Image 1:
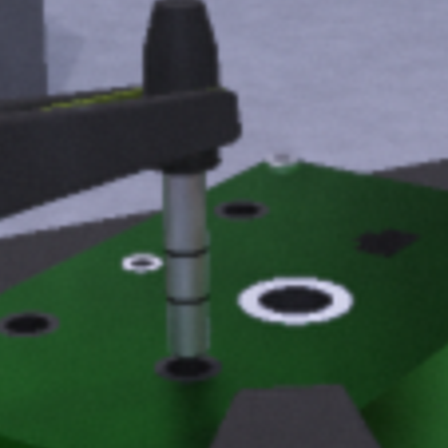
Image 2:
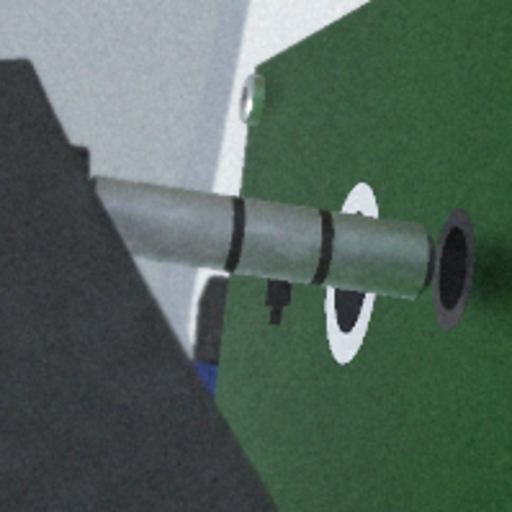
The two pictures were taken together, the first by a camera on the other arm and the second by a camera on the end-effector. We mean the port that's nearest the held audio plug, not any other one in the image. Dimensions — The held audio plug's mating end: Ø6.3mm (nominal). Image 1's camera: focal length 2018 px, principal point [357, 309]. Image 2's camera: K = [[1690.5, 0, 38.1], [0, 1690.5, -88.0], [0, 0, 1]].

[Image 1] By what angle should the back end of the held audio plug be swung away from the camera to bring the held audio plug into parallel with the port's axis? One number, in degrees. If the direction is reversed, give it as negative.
-1
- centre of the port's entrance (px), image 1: [188, 367]
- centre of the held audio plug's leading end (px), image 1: [188, 353]
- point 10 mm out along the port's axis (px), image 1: [186, 306]
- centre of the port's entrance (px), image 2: [453, 268]
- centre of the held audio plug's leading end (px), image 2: [426, 263]
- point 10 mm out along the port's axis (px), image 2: [338, 250]
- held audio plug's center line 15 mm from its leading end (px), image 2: [253, 237]
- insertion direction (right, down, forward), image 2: [0.98, 0.17, 0.06]
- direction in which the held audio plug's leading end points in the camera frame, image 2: [0.99, 0.16, 0.06]
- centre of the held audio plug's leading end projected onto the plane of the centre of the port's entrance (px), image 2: [453, 267]
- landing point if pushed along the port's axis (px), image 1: [189, 367]
